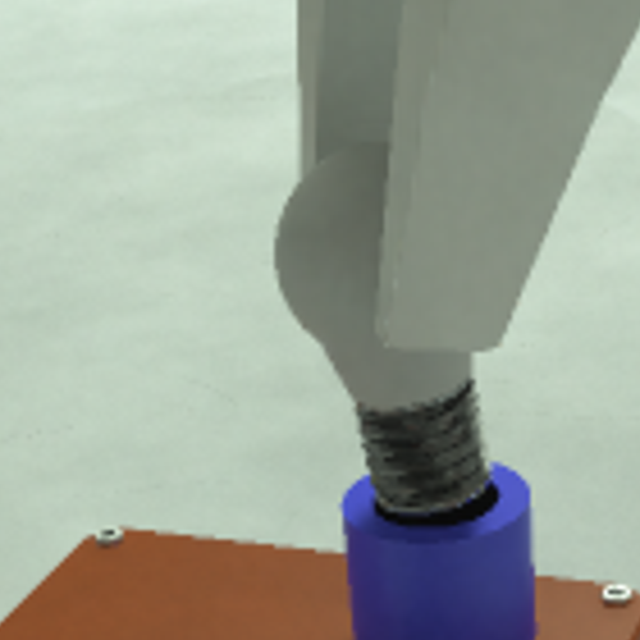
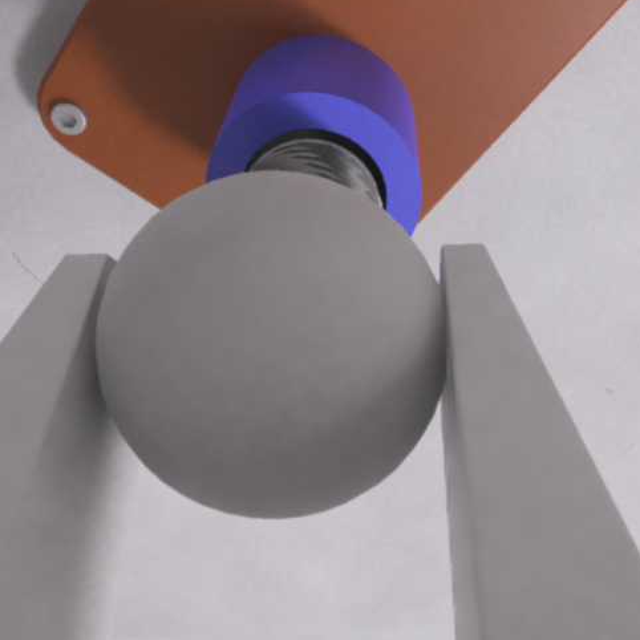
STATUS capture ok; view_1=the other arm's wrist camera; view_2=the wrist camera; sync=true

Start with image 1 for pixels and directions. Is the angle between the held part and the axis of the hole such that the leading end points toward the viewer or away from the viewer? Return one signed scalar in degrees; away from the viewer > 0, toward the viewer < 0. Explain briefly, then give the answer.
If it were straight, the held part would be seen about 63° from end-on
It's seen about 61° from end-on
Its rear end leans 63 - 61 = 2° toward the viewer, so its leading end points away from the viewer
Final answer: 2
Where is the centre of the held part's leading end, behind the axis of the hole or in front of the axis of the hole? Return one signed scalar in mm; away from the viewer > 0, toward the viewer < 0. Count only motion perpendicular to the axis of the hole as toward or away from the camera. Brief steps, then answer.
Image 1: leading end at (434, 485), hole at (435, 498)
Image 2: leading end at (312, 205), hole at (314, 198)
Let g be the gap along the axis, d the offset away from image 1's camera, and s the offset to the right in image 1
s ≈ -0.1 mm
In image 1 it looks 1.8 mm out along the axis: 0.89 g + 0.45 d = 1.8
In image 2 it looks -0.2 mm across the axis (right is positive): 0.99 d - 0.13 s = -0.2
Solving: g = 2.1 mm, d = -0.2 mm
Final answer: -0.2
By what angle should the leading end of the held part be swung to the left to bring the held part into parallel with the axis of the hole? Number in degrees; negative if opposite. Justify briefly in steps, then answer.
Leading end at (434, 485)
30 mm back along its center line: (390, 288)
If it were straight, that would be at (420, 278)
The difference has a component of 30.3 px to the left
At about 7.71 px/mm, that's 30.3 / 7.71 = 3.9 mm
Its rear end leans asin(3.9 / 30) = 7° that way, so its leading end points to the right
Final answer: 7
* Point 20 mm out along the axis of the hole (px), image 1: (426, 364)
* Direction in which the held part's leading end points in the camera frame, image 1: [0.24, 0.80, 0.55]
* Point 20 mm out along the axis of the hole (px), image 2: (302, 286)
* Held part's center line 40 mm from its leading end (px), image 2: (270, 376)
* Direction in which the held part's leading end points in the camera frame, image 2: [-0.03, -0.48, 0.88]
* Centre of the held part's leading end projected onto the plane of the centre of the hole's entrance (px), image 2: (313, 197)
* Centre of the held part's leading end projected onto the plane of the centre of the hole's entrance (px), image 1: (434, 499)
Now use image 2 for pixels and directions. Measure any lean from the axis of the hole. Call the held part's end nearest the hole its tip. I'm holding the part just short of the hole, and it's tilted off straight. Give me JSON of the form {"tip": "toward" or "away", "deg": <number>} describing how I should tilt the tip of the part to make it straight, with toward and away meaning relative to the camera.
{"tip": "toward", "deg": 8}
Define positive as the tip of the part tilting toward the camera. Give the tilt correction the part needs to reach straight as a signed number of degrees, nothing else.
8
